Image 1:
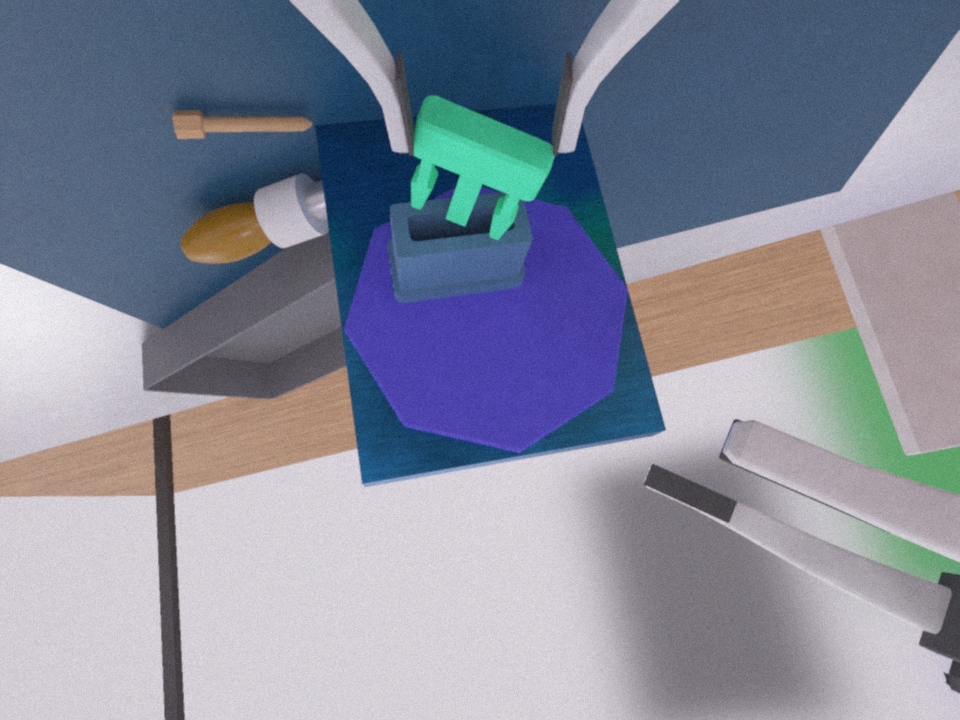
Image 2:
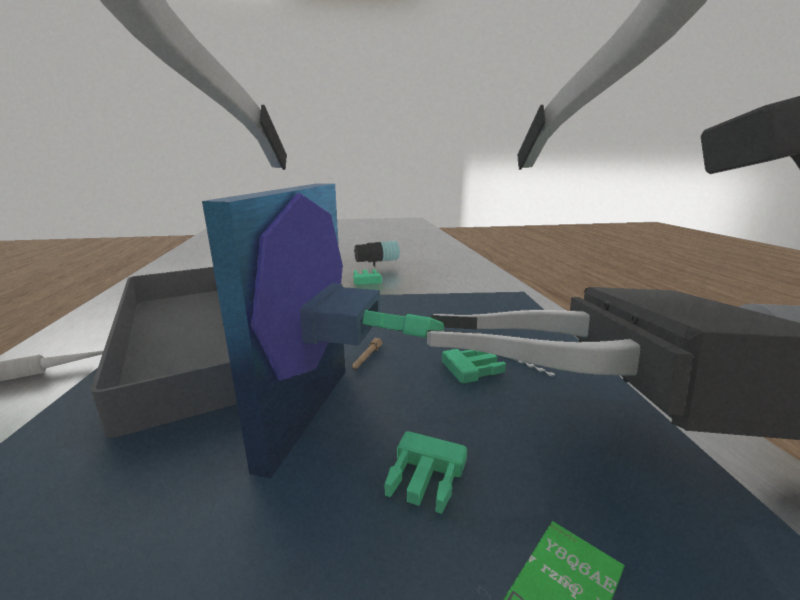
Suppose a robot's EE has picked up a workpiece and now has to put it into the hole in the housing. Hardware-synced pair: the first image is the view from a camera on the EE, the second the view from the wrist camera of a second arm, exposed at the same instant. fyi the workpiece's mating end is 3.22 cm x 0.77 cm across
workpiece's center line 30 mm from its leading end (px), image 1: x=480, y=153
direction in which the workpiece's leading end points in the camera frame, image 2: [-0.93, -0.13, 0.34]
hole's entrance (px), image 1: x=461, y=223
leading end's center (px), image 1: x=458, y=213
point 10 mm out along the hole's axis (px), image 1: x=463, y=206
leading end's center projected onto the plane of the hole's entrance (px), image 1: x=458, y=216
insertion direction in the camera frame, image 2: [-0.97, -0.08, 0.22]
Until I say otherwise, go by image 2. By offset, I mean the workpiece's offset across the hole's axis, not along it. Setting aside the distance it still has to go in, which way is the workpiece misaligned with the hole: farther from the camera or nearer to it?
Farther
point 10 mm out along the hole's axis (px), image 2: x=386, y=317
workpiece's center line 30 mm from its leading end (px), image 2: x=421, y=327
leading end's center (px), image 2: x=373, y=319
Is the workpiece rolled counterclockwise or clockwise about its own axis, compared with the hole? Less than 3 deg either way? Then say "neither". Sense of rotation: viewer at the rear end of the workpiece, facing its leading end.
clockwise
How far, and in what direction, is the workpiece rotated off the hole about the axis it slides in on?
27.5 degrees clockwise
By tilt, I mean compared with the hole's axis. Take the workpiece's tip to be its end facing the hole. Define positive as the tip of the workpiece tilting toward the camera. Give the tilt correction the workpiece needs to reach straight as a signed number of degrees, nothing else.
7.1
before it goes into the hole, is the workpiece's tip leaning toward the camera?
no
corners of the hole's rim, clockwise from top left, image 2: x=377, y=299, x=378, y=312, x=360, y=335, x=360, y=320
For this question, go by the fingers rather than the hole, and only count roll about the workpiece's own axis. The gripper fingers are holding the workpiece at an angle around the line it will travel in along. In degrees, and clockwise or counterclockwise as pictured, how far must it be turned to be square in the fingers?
16.6 degrees, counterclockwise
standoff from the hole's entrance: 2.1 mm
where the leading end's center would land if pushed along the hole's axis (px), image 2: x=370, y=319
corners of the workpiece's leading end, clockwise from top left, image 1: x=418, y=186, x=504, y=220, x=498, y=240, x=410, y=206
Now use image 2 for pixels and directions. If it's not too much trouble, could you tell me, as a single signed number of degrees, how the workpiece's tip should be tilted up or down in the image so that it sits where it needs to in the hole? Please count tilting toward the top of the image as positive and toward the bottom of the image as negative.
-3.3°
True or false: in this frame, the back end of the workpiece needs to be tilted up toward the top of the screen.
True
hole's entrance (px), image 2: x=369, y=316
